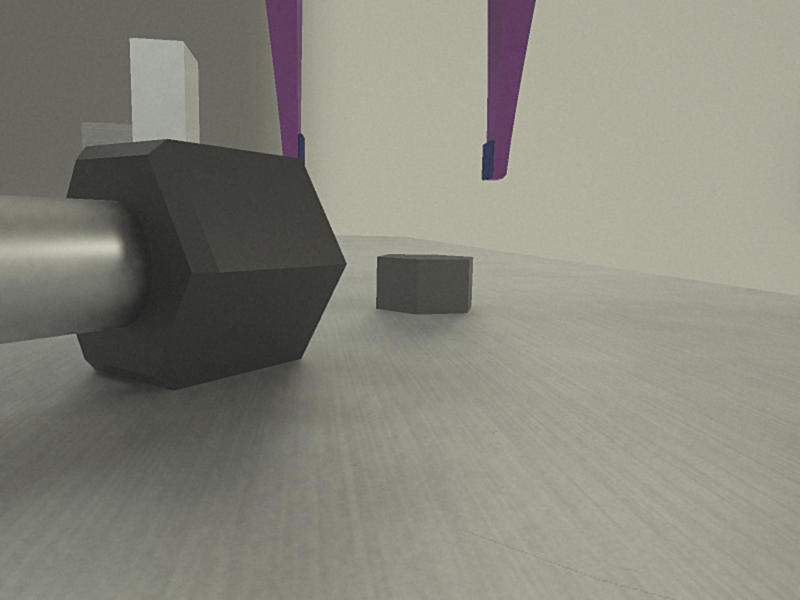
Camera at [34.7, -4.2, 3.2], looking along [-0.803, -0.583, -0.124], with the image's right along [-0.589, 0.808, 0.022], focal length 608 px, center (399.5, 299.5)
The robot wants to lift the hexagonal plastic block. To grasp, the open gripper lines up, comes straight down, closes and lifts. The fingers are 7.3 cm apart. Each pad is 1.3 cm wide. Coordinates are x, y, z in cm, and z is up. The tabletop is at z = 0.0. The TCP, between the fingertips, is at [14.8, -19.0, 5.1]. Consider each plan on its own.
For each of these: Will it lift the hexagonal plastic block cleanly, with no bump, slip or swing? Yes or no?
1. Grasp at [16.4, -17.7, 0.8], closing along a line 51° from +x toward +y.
Yes
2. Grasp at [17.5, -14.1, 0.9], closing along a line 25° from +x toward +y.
No
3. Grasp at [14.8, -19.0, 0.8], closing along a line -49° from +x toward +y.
No
